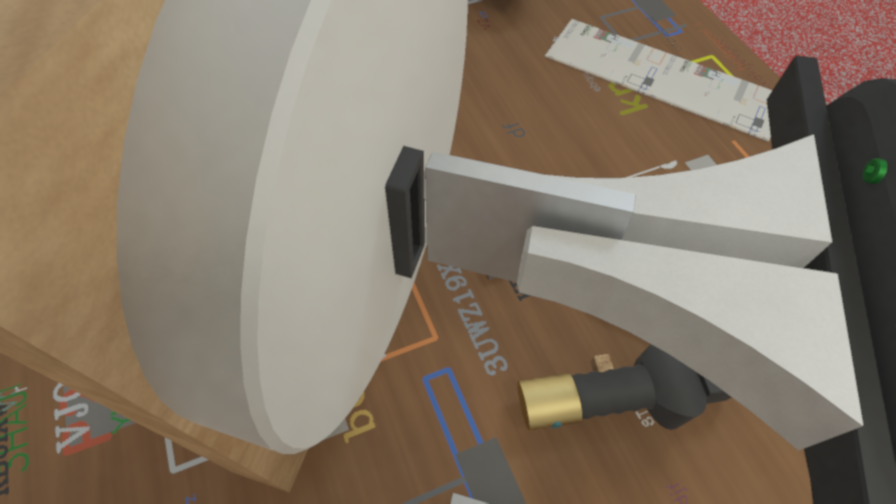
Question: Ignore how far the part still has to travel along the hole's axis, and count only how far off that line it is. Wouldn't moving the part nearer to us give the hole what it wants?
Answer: No
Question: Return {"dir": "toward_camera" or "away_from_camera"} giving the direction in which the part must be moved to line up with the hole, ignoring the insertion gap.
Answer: {"dir": "away_from_camera"}
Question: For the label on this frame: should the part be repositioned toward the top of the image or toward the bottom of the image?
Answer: Bottom
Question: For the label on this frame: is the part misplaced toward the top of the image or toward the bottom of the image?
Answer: Top
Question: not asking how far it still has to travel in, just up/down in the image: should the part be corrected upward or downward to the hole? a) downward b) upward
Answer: a
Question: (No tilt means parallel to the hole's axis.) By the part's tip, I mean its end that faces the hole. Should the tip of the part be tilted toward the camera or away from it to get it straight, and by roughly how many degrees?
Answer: Toward the camera, 2°
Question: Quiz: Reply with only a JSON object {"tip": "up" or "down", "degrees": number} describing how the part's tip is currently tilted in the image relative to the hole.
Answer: {"tip": "down", "degrees": 2}
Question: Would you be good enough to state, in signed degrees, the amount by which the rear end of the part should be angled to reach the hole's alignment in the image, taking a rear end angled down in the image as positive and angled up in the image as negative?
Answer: +2°
